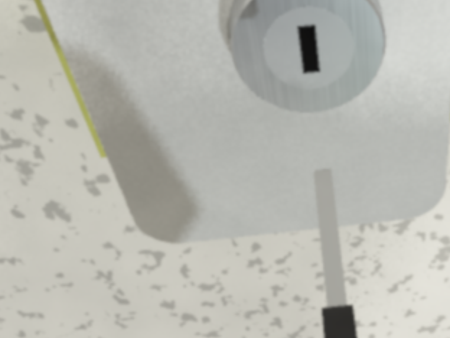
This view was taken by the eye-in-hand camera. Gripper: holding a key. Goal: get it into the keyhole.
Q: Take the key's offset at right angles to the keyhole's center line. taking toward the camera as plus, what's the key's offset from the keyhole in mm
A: -1.5 mm
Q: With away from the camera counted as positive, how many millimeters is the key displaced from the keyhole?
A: 1.5 mm
